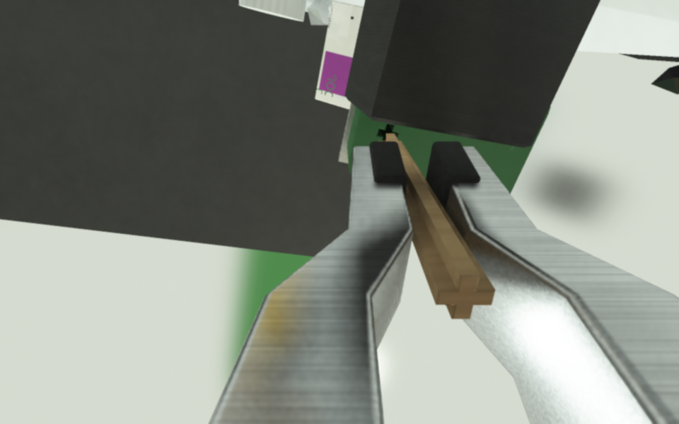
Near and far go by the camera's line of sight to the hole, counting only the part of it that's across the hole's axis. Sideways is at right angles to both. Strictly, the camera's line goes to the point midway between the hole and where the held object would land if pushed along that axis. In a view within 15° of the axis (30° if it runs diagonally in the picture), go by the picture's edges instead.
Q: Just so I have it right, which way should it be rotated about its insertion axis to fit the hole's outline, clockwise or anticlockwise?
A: Clockwise
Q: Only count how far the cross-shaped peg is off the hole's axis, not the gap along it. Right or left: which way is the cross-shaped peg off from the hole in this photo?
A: It's off to the left.
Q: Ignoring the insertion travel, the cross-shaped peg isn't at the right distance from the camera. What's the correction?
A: Move it farther from the camera.
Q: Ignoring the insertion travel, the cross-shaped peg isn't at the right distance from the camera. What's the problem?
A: It's too close to the camera.
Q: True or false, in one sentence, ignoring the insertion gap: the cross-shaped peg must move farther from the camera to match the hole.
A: True, it must move farther from the camera.
